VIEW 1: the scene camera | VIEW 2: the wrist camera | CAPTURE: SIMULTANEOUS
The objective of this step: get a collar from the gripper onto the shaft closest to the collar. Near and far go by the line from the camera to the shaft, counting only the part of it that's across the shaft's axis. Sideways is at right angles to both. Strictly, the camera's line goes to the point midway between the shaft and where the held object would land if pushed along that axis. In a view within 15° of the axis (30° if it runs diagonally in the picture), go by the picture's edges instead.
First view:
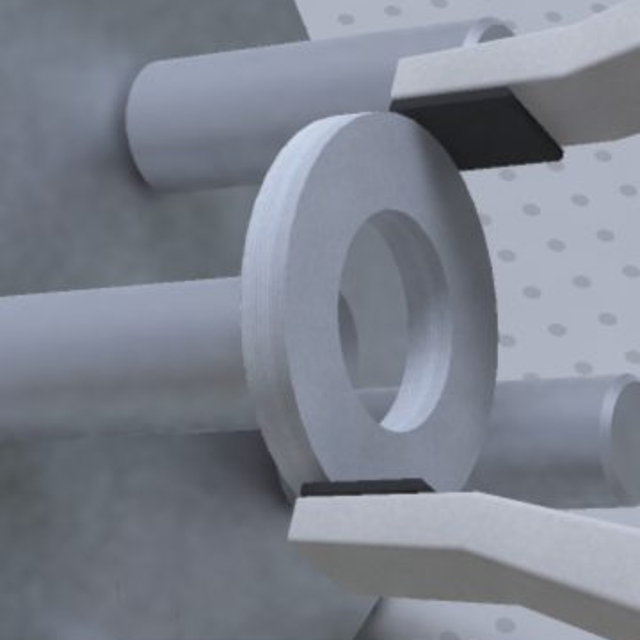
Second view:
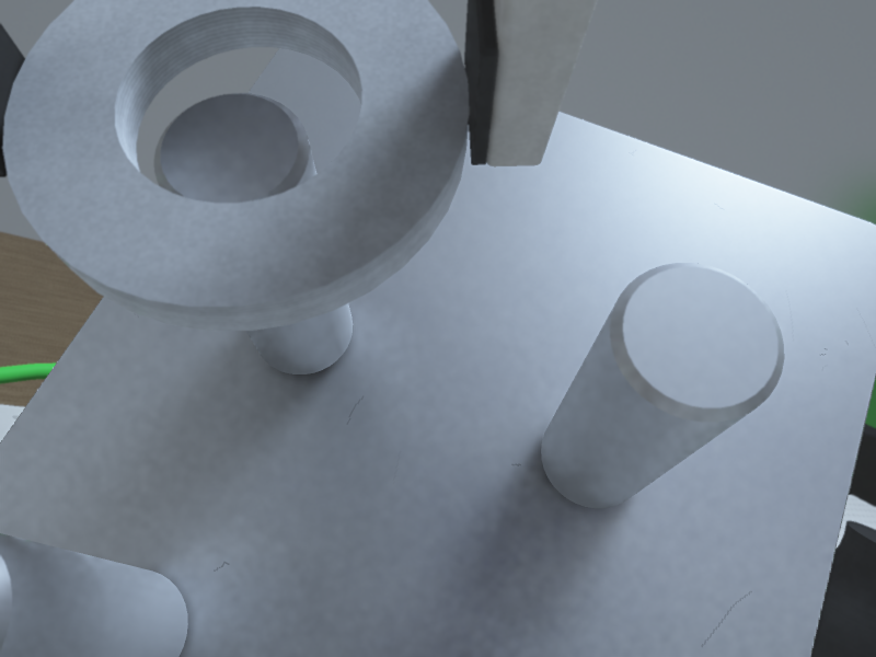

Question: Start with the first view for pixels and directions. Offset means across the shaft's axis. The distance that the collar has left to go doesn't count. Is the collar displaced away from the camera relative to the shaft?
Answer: Yes
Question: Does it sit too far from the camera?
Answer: Yes.
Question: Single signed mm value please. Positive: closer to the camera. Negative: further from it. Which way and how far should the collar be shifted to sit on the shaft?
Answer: 3
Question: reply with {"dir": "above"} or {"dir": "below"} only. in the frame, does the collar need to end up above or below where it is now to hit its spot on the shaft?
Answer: {"dir": "below"}
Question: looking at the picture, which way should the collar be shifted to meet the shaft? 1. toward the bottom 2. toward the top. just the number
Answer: 1
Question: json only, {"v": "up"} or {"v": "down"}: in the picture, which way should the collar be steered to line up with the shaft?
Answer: {"v": "down"}
